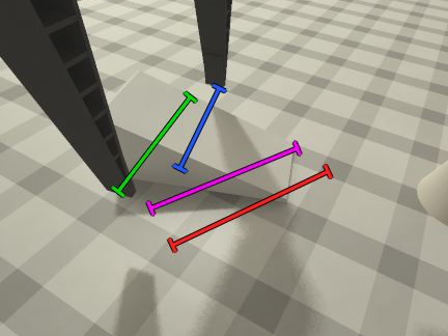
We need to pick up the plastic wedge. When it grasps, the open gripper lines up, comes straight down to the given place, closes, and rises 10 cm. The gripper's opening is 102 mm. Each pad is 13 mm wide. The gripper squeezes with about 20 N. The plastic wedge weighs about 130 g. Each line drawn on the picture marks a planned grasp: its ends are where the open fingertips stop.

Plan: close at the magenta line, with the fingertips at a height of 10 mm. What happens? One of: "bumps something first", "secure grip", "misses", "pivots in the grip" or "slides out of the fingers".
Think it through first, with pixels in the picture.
Open fingertips: (150, 208) and (297, 148)
Way in: clear.
The fingers overlap it by 14 mm from their tips.
They meet a corner or a slope.
That's too steep for friction to hold.
Answer: slides out of the fingers
